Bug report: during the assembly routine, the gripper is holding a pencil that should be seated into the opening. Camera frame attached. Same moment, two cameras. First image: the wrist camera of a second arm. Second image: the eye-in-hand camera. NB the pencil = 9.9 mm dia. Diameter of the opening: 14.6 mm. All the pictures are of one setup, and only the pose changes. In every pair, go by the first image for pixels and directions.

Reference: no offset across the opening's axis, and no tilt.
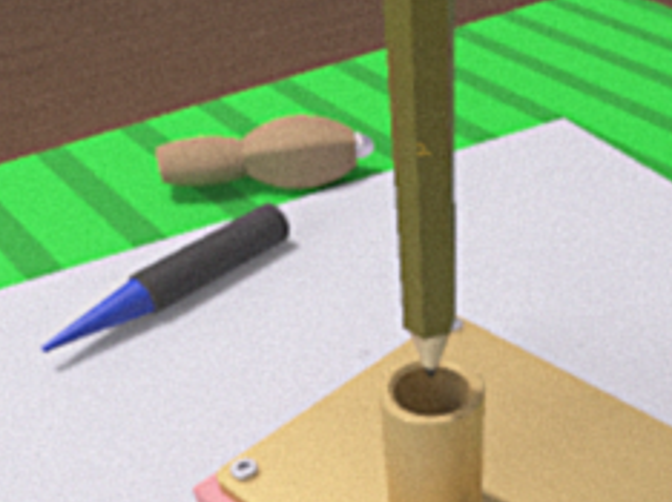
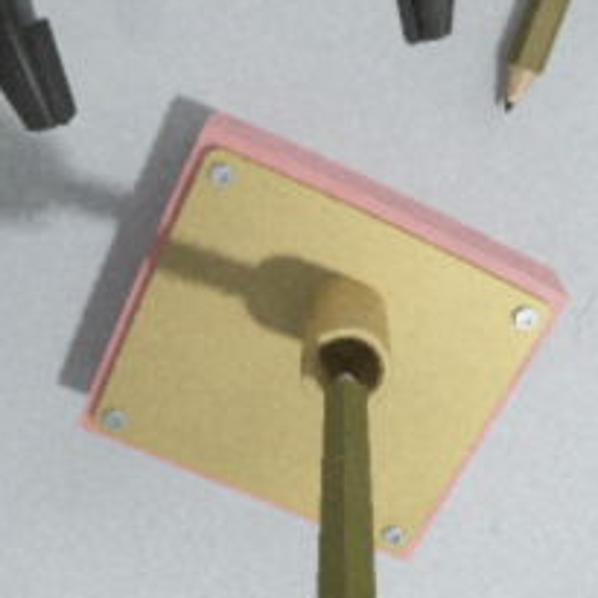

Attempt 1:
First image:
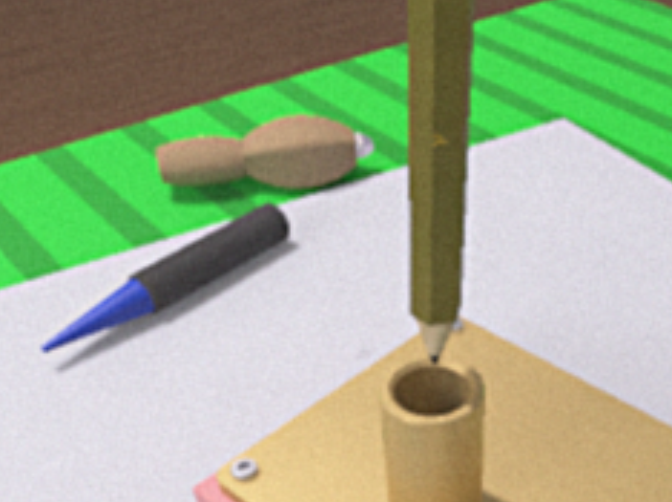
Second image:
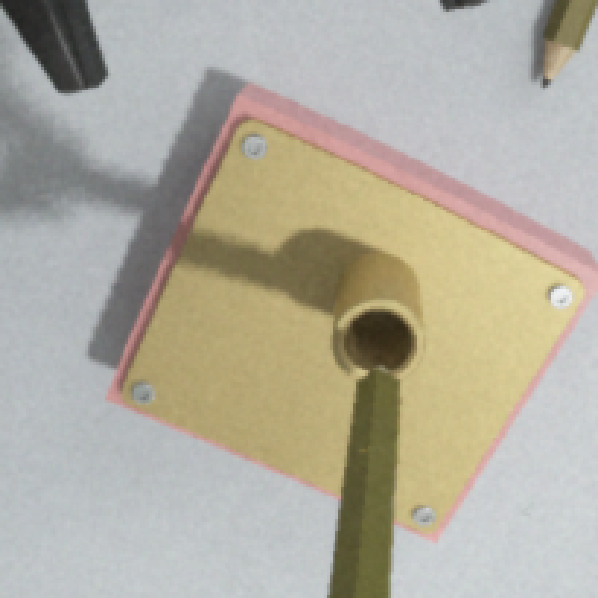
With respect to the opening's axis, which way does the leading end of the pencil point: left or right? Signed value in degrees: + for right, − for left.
-2
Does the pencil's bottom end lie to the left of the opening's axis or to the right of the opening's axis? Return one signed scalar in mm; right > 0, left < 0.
1
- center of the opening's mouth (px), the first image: (431, 386)

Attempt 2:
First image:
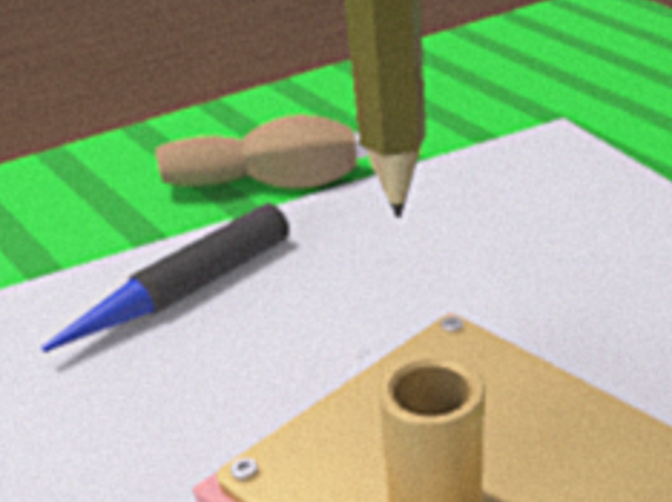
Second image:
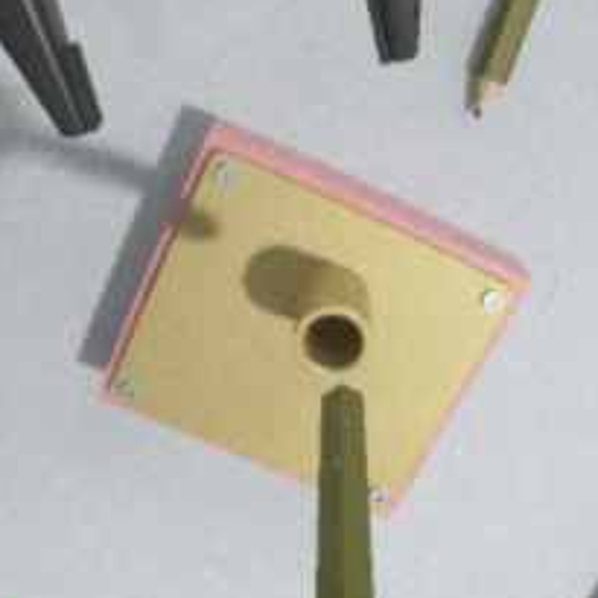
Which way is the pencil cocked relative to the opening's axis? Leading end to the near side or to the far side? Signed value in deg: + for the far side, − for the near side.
1
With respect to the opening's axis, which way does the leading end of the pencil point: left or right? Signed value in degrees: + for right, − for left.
1
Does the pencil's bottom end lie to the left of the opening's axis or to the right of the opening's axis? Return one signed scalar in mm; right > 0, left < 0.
-4
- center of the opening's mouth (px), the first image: (431, 386)
